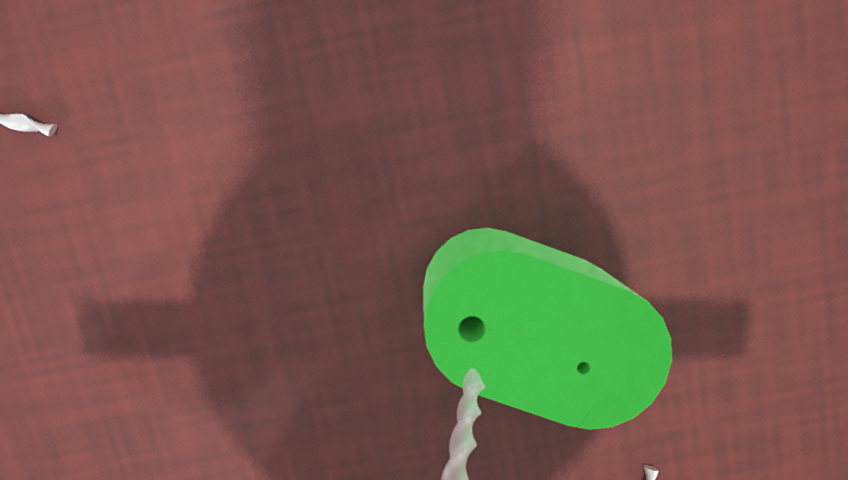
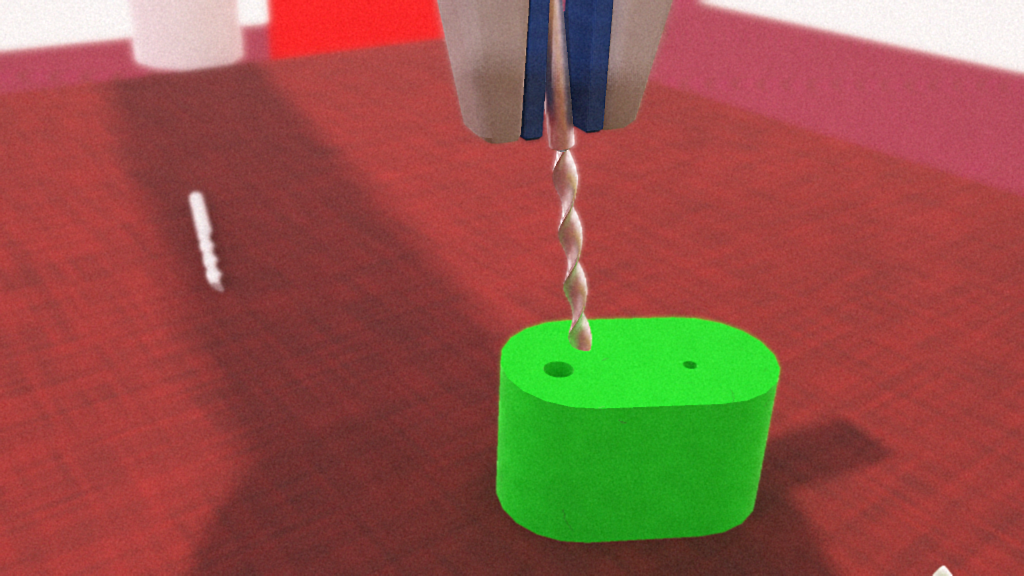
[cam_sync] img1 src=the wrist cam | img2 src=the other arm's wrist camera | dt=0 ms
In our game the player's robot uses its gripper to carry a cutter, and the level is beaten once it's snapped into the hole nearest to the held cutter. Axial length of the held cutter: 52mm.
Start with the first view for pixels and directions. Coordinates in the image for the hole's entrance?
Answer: (471, 329)
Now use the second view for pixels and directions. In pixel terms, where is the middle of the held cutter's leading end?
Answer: (580, 346)
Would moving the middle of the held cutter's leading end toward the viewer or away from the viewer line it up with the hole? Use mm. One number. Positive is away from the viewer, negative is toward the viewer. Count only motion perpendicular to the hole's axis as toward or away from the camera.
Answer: 4.4
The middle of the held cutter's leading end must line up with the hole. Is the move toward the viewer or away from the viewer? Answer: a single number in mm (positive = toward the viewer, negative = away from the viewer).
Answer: -4.4
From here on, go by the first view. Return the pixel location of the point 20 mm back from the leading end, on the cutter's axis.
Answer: (461, 452)
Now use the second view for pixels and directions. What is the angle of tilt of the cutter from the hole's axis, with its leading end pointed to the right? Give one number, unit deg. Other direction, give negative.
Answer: 8
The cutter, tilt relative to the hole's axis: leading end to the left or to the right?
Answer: Right
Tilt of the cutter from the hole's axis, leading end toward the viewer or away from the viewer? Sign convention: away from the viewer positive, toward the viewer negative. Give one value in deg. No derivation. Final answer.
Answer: 6
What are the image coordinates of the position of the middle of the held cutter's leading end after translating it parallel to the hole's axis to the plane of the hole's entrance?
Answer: (577, 387)
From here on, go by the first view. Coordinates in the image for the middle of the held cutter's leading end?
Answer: (475, 377)
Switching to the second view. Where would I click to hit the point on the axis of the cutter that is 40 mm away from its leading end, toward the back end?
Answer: (553, 53)
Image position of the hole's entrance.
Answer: (558, 369)
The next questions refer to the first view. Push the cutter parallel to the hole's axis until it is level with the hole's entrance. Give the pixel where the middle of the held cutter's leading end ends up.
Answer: (471, 360)
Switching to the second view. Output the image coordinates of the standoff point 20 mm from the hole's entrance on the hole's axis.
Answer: (567, 238)
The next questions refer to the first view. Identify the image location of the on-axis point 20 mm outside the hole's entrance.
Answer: (486, 383)
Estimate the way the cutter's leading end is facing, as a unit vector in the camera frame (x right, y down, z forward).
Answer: [0.17, -0.19, 0.97]
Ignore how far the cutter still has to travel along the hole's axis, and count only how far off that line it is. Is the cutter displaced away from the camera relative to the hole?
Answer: Yes
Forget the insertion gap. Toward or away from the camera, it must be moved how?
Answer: Toward the camera
